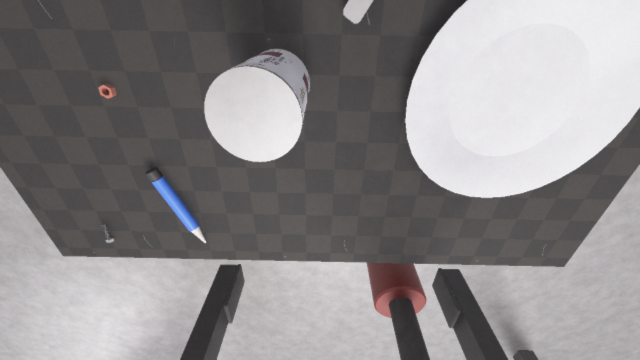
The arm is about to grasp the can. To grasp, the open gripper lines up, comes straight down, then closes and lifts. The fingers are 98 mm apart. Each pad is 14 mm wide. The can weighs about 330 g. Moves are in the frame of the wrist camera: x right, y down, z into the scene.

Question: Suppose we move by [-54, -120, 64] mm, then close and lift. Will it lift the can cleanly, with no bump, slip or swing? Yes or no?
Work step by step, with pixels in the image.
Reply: Open fingertips: [196, 84] and [325, 86]
Their height above the table: 90 mm
Way in: clear.
The fingers overlap it by 32 mm from their tips.
Width at the pads: 62 mm
Once gripped, the pads press on it about 15° from head-on.
Weight: about 330 g
Center of mass: [269, 96], 15 mm horizontally from the middle of where it's gripped
The pads can hold that.
Answer: Yes
